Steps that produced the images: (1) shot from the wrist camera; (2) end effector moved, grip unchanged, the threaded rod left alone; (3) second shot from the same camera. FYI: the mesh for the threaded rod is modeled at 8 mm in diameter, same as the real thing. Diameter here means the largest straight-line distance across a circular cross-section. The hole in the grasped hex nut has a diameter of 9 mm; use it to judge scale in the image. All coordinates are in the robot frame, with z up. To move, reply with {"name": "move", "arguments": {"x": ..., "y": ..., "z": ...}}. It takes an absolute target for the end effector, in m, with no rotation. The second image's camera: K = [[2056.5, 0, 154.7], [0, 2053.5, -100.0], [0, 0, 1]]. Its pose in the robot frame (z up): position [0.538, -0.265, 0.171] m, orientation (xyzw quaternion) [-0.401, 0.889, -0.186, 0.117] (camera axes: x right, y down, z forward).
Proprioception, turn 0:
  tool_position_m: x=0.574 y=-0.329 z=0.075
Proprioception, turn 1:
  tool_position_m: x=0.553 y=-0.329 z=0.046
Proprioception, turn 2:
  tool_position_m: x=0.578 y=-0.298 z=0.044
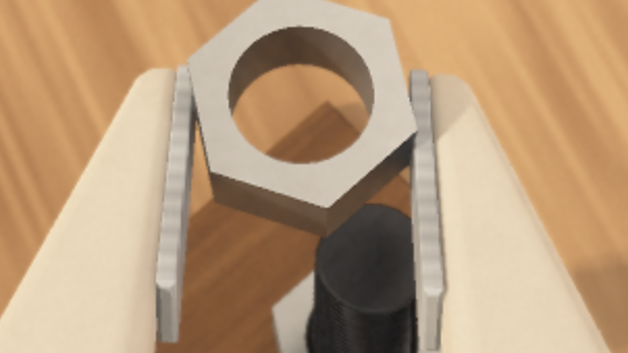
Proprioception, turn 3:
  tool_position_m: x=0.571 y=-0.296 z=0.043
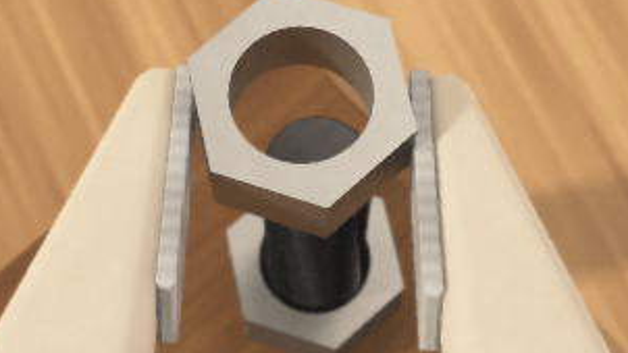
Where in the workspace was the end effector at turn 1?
x=0.553 y=-0.329 z=0.046
